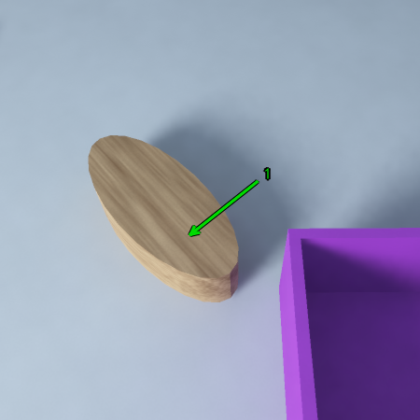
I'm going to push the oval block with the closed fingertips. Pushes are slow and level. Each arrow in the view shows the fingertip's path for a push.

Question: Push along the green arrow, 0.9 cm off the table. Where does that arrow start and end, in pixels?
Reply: From (257, 181) to (190, 234)

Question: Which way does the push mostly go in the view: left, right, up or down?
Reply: left

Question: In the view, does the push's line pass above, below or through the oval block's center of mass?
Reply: Below it

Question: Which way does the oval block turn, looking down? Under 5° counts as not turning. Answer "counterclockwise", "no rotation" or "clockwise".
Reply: clockwise
